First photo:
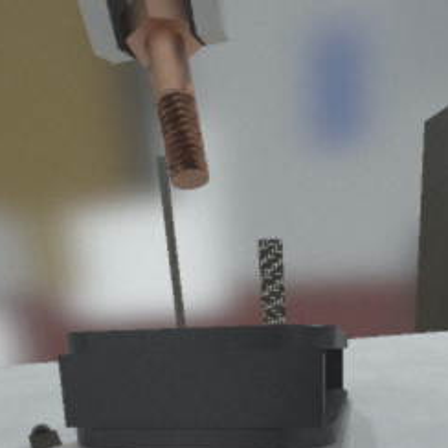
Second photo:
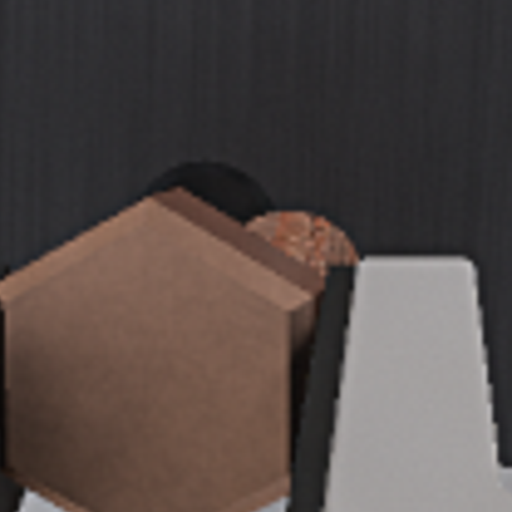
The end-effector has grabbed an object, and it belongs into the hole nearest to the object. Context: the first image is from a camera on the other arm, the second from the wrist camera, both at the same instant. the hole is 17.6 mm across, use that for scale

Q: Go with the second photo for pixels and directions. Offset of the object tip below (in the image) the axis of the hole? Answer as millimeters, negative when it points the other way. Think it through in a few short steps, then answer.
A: Tip at [294, 279], hole at [205, 235]
Gap along the axis ≈ 57.7 mm
Pushed straight in, it lands at [308, 212]
Its miss has a component of 21.7 px up in the image
Scale that way ≈ 6.85 px/mm
Offset = 21.7 / 6.85 = 3.2 mm
Answer: -3.2
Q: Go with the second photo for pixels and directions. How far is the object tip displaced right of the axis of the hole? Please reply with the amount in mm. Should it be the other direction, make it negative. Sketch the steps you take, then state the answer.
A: Tip at [294, 279], hole at [205, 235]
Gap along the axis ≈ 57.7 mm
Pushed straight in, it lands at [308, 212]
Its miss has a component of 103.2 px right
Scale that way ≈ 6.95 px/mm
Offset = 103.2 / 6.95 = 14.8 mm
Answer: 14.8
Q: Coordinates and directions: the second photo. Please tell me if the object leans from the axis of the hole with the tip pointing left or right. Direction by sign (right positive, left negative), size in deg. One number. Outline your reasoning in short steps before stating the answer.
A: Tip at [294, 279]
50 mm back along its center line: [179, 364]
If it were straight, that would be at [273, 383]
The difference has a component of 94.0 px left
At about 12.37 px/mm, that's 94.0 / 12.37 = 7.6 mm
Its rear end leans asin(7.6 / 50) = 9° that way, so its tip points right
Answer: 9
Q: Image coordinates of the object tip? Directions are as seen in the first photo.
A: [190, 181]
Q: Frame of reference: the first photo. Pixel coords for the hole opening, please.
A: [162, 333]
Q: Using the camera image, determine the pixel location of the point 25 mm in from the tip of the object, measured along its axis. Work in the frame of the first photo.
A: [177, 113]
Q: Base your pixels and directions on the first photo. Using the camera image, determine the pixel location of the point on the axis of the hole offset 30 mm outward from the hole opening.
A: [156, 256]
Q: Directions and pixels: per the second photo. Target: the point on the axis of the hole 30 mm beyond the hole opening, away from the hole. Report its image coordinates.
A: [185, 269]
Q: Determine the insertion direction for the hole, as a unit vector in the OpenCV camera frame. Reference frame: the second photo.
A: [-0.08, -0.20, 0.98]
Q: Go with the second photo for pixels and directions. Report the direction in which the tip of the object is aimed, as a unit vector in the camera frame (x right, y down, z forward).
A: [0.07, -0.17, 0.98]
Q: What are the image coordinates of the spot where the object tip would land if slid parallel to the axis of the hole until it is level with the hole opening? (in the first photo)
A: [199, 332]
